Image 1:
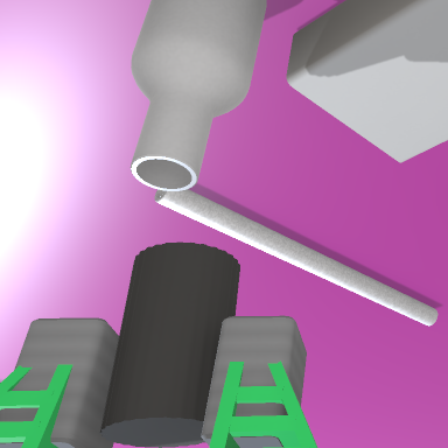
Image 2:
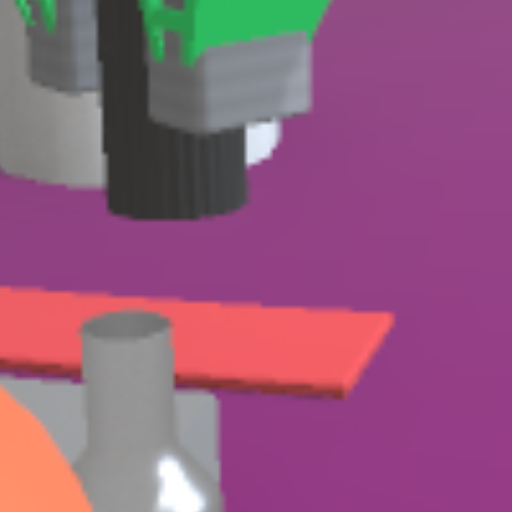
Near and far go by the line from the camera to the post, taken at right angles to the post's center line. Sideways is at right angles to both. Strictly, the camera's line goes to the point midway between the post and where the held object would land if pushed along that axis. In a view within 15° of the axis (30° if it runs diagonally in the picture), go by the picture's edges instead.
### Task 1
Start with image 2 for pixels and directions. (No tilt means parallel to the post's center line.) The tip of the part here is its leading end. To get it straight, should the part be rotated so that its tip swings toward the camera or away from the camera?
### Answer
Away from the camera
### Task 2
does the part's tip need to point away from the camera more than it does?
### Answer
yes
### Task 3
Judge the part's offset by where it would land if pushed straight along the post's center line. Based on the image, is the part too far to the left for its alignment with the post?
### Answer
No
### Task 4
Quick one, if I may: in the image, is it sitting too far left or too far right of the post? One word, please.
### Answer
right
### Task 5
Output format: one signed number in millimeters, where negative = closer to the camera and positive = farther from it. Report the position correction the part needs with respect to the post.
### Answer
-8.3
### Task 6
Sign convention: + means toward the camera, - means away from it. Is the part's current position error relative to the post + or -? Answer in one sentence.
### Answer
The error is -.
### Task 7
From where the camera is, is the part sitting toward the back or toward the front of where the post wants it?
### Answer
back
